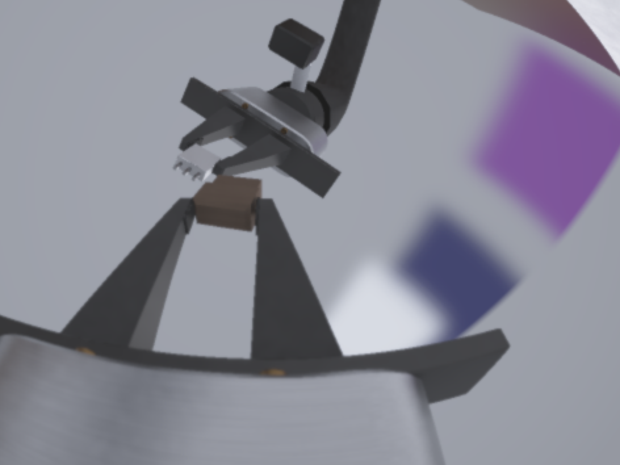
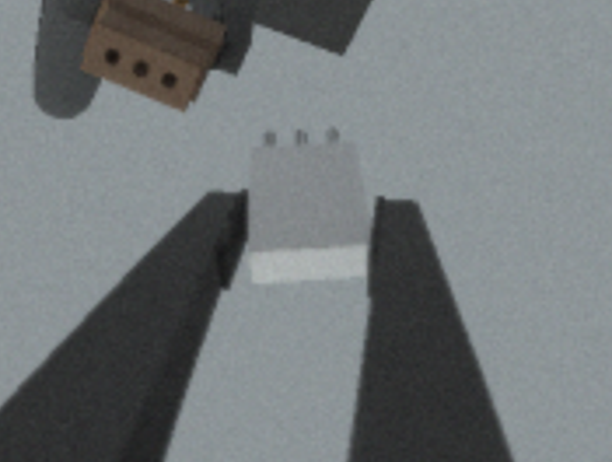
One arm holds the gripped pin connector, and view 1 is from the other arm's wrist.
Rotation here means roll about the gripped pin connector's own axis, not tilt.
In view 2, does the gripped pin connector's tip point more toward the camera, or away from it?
Away
